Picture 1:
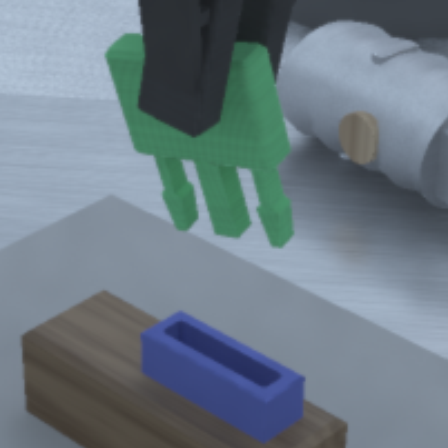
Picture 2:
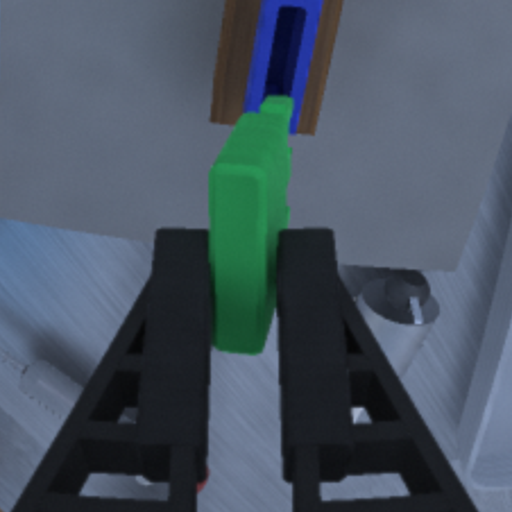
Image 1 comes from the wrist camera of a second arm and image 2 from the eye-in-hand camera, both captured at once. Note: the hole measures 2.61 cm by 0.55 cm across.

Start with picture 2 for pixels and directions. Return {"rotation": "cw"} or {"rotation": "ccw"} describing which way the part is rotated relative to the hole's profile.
{"rotation": "ccw"}

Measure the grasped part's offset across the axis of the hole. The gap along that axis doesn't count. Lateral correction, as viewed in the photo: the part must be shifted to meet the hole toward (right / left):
Right

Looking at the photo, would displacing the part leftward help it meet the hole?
No

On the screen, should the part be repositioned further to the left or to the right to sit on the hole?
It should be repositioned further to the right.

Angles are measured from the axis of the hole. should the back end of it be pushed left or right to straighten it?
right

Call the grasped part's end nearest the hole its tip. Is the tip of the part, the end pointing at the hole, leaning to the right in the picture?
Yes

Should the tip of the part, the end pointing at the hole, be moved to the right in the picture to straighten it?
No

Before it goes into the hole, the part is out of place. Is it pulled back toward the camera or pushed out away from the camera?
Pushed out

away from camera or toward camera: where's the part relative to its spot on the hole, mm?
away from camera, 2.9 mm

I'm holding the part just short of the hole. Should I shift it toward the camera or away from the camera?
I should shift it toward the camera.

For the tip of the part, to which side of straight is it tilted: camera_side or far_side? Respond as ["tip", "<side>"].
["tip", "far_side"]

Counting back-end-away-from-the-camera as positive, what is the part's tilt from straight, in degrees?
-11 degrees

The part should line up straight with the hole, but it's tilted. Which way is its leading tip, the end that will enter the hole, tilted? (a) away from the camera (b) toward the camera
a
